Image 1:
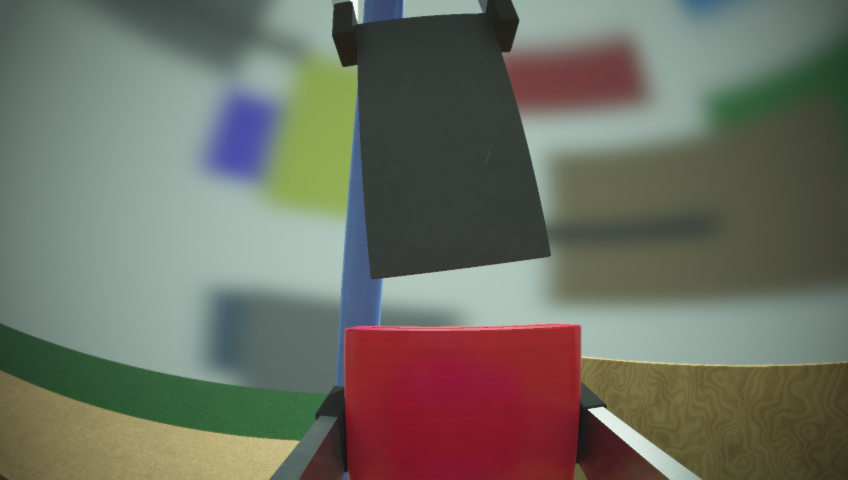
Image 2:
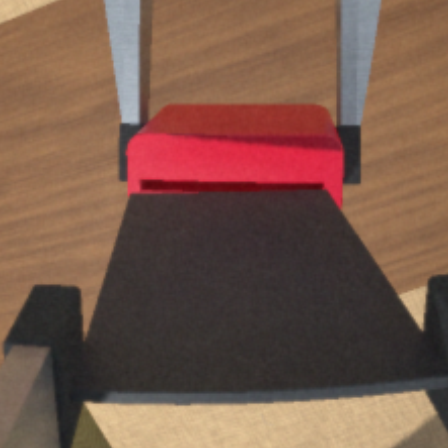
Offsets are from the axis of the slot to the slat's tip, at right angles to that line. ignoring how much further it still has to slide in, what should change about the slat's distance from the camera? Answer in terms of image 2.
make it farther
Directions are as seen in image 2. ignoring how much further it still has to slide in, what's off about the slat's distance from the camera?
it's too close
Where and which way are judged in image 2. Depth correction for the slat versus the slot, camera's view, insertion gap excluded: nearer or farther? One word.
farther
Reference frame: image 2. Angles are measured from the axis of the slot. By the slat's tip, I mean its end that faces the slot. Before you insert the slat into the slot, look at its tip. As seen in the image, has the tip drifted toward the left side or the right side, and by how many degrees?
The left side, 7 degrees
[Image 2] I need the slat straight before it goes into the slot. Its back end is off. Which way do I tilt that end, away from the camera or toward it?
Away from the camera.
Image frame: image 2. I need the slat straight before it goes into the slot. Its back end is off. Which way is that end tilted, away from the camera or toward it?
Toward the camera.
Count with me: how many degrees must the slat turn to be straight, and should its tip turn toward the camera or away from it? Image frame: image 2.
2 degrees, toward the camera.
